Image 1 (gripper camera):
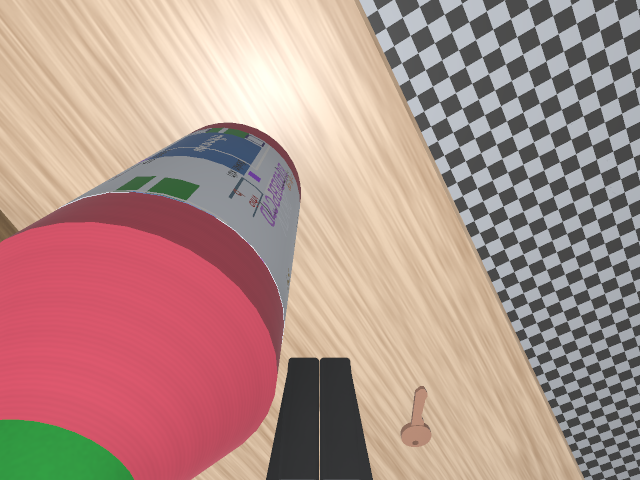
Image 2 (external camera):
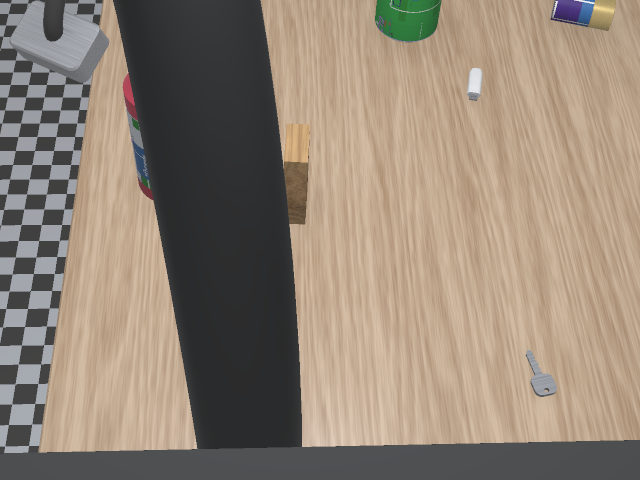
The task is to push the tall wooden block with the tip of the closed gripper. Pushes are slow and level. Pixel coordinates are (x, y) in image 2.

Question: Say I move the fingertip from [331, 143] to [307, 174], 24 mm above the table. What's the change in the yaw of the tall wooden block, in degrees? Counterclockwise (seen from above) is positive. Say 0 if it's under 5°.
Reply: 0
